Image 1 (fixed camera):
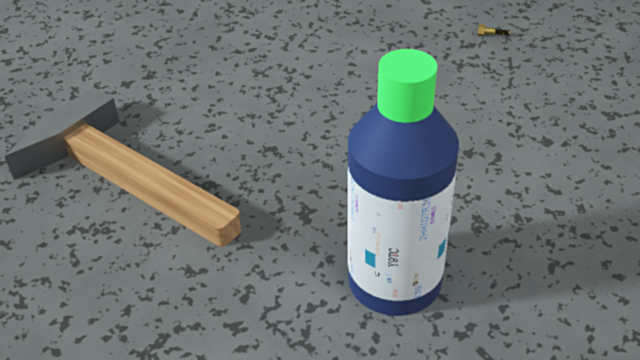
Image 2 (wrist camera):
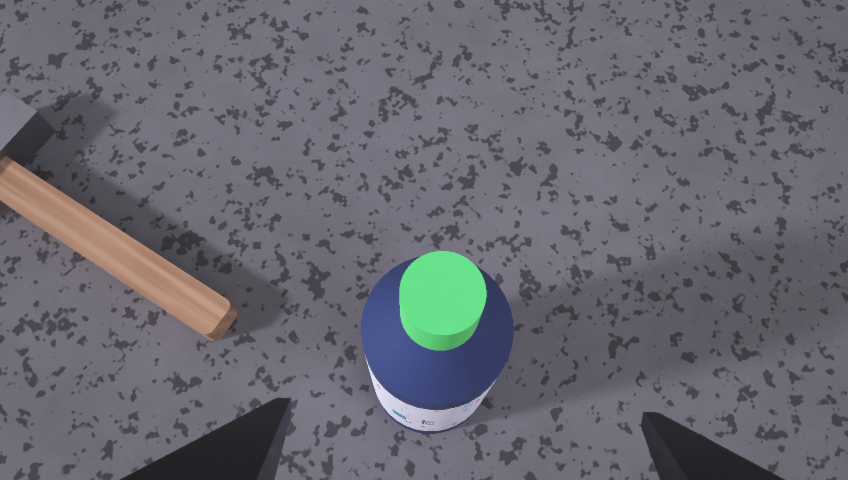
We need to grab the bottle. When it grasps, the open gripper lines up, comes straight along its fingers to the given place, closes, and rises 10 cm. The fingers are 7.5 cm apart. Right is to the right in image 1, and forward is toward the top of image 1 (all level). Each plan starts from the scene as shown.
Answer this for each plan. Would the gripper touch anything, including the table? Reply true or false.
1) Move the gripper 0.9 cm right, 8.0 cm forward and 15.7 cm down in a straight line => true
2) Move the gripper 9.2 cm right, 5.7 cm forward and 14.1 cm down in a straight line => true
